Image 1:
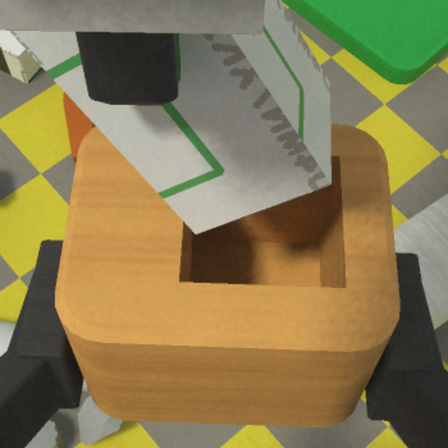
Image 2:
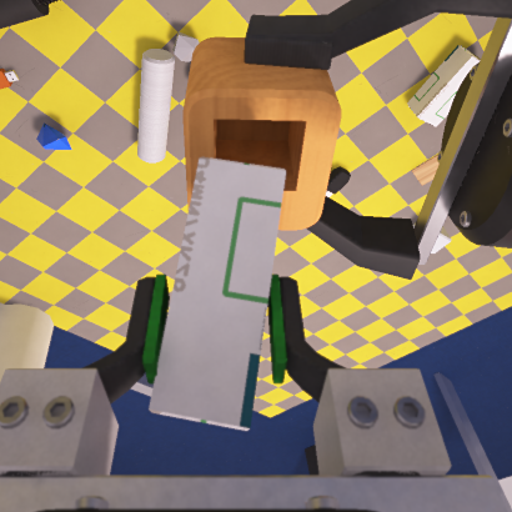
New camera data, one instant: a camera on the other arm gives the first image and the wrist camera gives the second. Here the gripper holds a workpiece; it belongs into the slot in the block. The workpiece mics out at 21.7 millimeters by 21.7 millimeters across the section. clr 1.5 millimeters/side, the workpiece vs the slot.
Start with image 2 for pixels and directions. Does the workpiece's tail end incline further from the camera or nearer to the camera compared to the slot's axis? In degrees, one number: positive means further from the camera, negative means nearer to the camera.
33
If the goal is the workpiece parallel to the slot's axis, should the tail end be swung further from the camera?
no
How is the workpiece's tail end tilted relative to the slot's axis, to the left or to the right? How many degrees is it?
11° left
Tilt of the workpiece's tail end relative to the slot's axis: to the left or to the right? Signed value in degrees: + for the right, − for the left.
-11
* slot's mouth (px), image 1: (263, 215)
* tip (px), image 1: (266, 160)
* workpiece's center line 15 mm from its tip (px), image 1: (211, 86)
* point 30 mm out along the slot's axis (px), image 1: (278, 72)
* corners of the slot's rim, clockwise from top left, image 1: (188, 150), (339, 156), (346, 288), (178, 282)
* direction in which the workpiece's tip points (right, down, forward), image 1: [0.53, 0.55, 0.65]
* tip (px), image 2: (243, 175)
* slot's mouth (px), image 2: (257, 157)
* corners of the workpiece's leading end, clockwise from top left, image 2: (202, 156), (283, 168), (277, 191), (208, 181)
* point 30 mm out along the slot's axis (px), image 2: (263, 234)
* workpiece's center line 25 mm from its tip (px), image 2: (227, 267)
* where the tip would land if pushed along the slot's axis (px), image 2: (242, 157)
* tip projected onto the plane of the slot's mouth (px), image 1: (262, 193)
